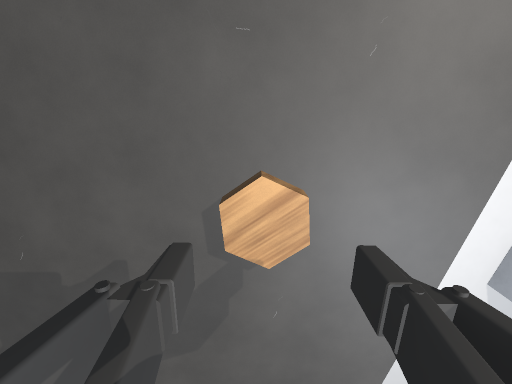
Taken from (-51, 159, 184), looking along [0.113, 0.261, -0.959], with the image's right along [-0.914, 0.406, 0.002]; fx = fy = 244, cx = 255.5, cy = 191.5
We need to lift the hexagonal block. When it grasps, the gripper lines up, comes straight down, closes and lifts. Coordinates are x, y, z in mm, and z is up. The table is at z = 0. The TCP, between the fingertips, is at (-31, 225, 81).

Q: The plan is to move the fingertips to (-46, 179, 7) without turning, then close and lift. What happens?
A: The fingers miss it, and close on air.

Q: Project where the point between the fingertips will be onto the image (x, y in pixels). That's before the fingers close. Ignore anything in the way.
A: (261, 148)

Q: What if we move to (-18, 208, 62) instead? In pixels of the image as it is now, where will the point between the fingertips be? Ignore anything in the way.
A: (237, 230)

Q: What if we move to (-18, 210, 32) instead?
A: (241, 213)

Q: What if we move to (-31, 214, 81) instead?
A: (264, 248)

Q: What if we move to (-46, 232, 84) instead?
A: (309, 271)
